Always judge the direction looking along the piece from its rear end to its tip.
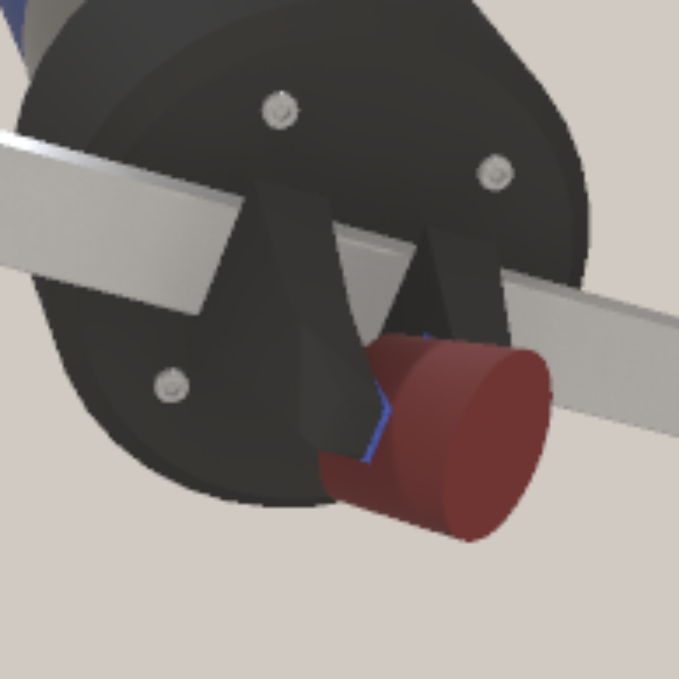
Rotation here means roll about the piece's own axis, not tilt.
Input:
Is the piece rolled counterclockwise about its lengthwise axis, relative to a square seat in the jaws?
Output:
yes
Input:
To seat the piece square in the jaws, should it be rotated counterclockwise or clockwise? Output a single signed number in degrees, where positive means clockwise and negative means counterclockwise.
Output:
+8
